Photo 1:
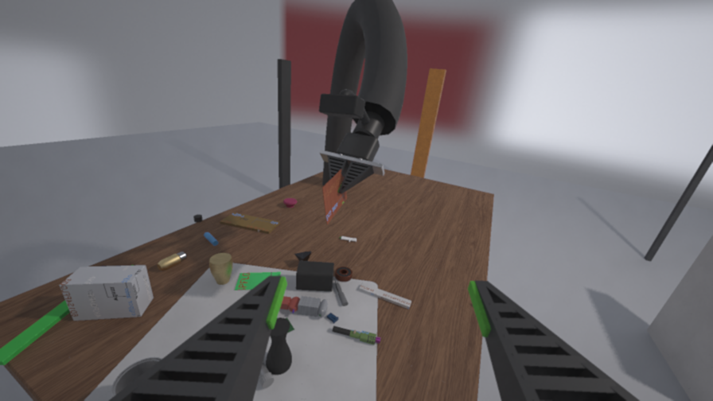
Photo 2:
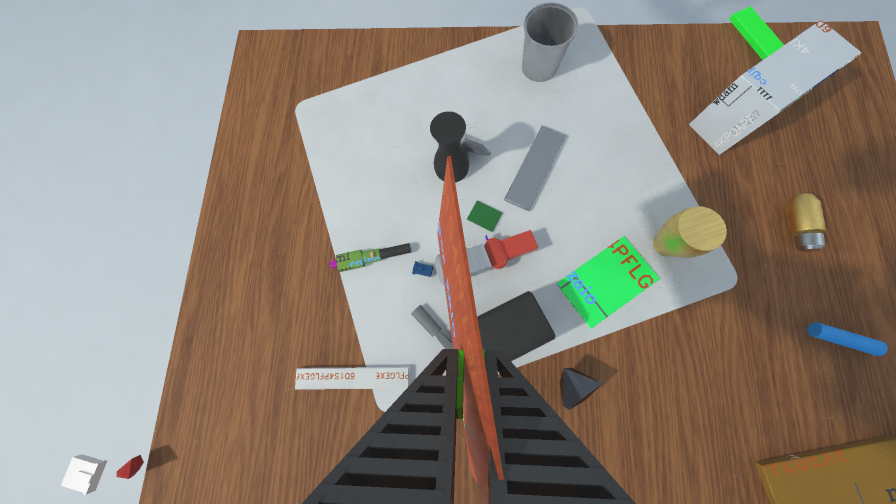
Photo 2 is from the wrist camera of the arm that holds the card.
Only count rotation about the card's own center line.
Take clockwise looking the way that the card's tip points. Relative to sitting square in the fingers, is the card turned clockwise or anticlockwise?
Clockwise
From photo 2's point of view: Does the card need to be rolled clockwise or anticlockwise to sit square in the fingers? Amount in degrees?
Anticlockwise, 8 degrees
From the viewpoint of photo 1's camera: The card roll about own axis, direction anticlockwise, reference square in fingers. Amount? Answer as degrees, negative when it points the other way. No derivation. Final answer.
+8
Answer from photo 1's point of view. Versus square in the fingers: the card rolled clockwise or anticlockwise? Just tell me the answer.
Anticlockwise
